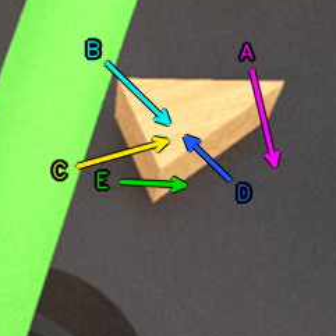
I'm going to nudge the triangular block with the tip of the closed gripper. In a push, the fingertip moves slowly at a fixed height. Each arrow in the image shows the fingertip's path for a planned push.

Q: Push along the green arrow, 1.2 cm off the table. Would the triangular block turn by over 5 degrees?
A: Yes
